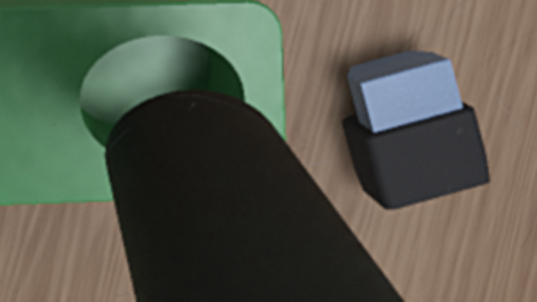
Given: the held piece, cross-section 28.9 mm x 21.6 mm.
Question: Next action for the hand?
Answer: Tilt the held piece's back end 4° right and 3° up in the image, pivoting on its tip. Shift the held piece 1.2 mm right and 1.3 mm up in the image. Then push it straight in.
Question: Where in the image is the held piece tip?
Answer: x=193, y=155
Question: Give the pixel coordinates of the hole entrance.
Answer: x=162, y=100
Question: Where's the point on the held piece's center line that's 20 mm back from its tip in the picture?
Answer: x=219, y=209
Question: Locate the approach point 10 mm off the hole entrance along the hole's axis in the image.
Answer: x=174, y=115
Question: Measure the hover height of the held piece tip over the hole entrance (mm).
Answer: 27.6
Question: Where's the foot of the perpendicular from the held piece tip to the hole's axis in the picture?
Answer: x=200, y=147
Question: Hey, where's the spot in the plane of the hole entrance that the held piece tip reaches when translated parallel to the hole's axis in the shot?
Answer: x=156, y=107
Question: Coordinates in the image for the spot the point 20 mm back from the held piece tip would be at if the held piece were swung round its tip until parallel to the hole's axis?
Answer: x=230, y=202
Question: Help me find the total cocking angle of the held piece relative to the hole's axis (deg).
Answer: 5
